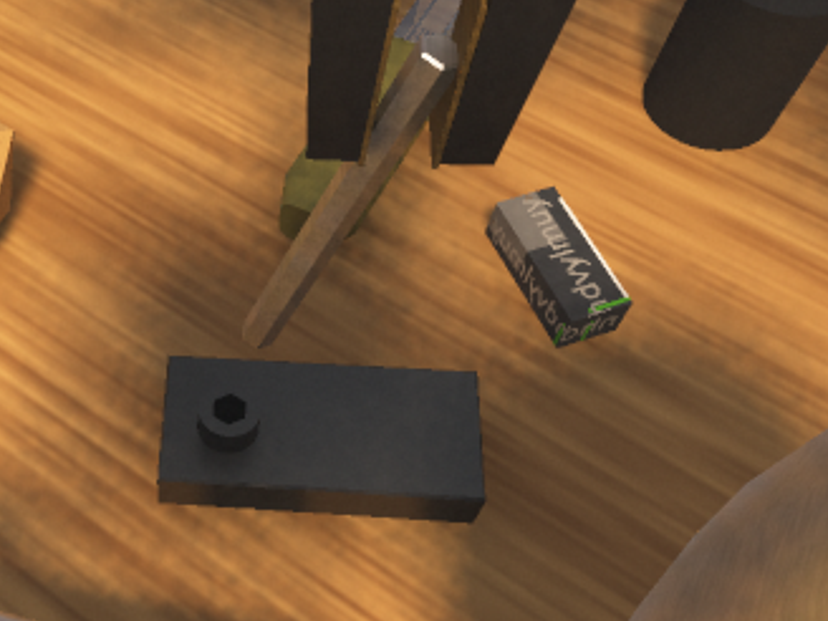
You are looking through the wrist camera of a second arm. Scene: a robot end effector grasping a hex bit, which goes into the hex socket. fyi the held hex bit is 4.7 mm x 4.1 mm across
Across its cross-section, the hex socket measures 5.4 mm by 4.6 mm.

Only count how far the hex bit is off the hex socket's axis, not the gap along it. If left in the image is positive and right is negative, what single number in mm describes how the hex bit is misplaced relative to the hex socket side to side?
-3 mm

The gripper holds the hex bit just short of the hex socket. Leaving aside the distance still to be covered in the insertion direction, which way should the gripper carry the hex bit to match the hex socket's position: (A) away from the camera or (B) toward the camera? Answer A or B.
B

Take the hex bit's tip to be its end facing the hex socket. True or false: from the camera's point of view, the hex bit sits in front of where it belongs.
False

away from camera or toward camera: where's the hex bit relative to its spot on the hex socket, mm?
away from camera, 1 mm

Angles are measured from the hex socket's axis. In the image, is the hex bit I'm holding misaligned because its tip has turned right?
No

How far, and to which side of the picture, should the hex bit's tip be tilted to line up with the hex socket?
16° to the right
